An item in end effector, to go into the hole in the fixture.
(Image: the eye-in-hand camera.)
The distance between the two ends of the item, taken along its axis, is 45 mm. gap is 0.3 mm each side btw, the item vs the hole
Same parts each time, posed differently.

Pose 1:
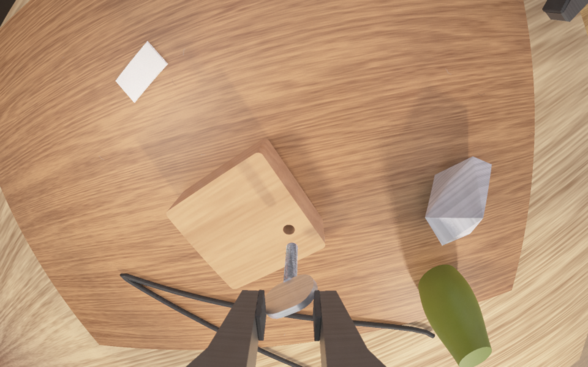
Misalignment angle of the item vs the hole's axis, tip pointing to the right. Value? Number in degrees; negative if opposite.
0
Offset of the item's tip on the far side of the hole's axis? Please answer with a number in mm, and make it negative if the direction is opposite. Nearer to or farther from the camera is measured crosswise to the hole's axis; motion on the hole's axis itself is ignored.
1.8
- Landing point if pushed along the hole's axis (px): [292, 232]

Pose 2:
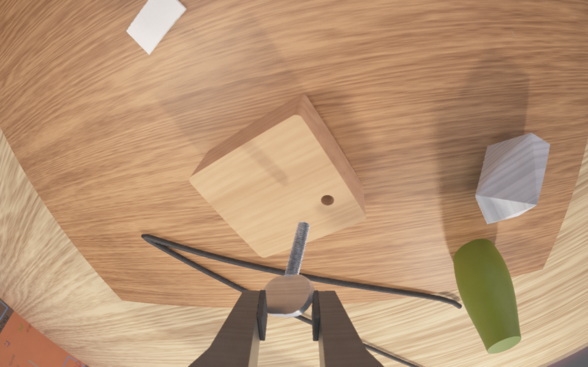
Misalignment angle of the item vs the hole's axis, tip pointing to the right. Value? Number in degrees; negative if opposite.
6
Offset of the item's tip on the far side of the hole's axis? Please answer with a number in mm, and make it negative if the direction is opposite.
6.2
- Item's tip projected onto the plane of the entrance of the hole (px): [306, 208]

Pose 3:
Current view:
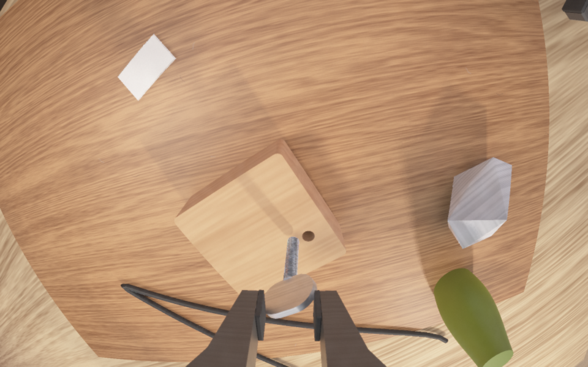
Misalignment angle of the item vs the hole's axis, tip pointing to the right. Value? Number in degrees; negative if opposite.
3
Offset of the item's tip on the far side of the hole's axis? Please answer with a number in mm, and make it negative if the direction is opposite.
0.5
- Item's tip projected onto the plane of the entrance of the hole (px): [293, 237]

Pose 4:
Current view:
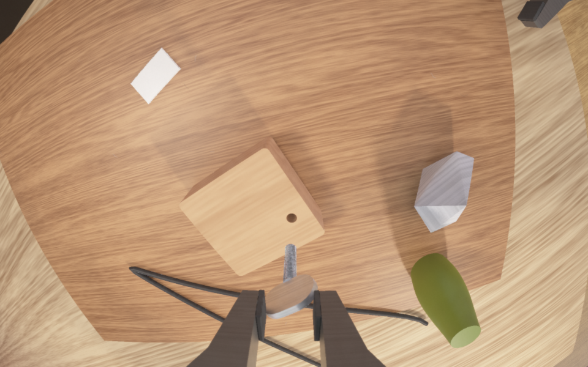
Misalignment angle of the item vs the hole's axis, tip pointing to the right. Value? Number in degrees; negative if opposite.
0
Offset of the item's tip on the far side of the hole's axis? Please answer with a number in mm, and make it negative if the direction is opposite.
0.0
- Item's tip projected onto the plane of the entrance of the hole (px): [291, 218]

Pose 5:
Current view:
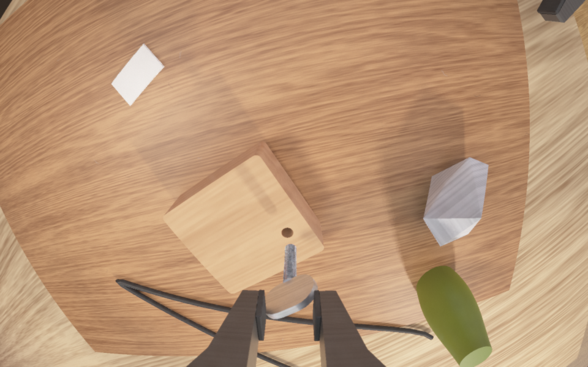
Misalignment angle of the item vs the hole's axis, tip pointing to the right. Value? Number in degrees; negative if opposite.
0
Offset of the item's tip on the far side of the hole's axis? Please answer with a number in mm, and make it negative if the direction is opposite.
2.1
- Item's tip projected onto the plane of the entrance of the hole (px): [291, 236]

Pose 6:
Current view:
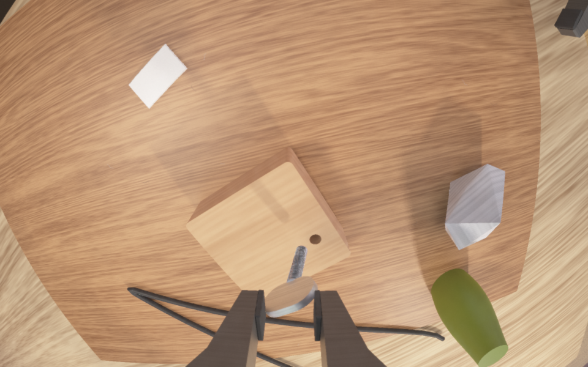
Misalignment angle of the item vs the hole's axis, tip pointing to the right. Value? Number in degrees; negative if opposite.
10
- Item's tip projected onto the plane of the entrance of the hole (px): [301, 239]

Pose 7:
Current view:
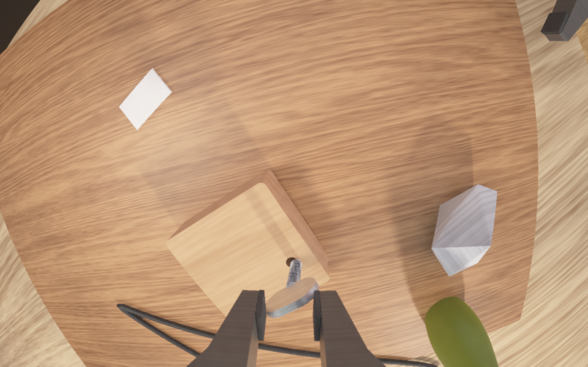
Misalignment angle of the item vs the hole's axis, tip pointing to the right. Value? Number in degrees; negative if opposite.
2
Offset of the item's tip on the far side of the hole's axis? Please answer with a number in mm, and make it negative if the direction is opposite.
0.1
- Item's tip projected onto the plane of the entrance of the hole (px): [296, 262]

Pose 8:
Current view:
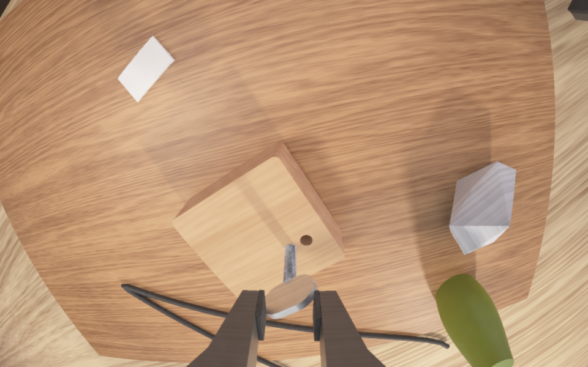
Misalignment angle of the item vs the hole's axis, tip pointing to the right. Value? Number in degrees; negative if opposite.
-1
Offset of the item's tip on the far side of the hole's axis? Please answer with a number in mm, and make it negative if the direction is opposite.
5.0
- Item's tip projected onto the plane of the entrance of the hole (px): [290, 247]
